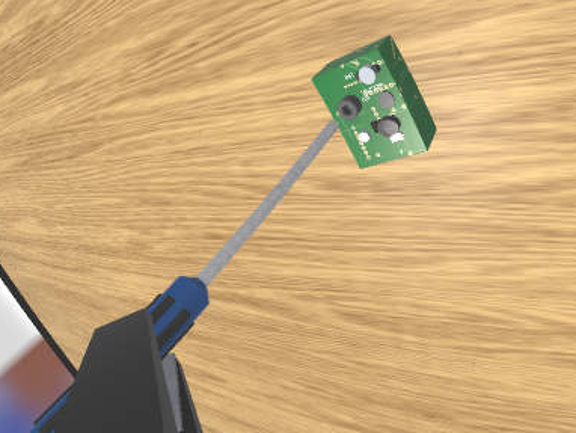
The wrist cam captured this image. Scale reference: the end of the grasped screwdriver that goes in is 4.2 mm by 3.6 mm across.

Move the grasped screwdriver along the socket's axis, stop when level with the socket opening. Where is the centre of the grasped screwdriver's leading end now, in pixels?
(344, 111)
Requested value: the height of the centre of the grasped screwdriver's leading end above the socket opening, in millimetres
11.1
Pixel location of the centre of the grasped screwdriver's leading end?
(334, 123)
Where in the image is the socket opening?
(346, 110)
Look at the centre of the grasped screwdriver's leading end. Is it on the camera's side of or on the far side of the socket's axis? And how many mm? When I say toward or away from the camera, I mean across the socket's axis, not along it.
1.0 mm to the far side
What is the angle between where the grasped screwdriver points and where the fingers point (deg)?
54
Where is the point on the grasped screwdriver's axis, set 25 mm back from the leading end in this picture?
(303, 162)
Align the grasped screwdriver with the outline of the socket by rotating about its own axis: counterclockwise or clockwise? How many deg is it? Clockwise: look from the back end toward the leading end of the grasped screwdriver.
Can't tell exactly from this view: probably between 0 degrees and 40 degrees counterclockwise. A closer look or another angle would help.
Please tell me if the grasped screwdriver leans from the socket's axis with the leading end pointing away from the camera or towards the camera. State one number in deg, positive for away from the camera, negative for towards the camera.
-9
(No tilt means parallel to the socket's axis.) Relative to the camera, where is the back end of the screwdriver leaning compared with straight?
Away from the camera
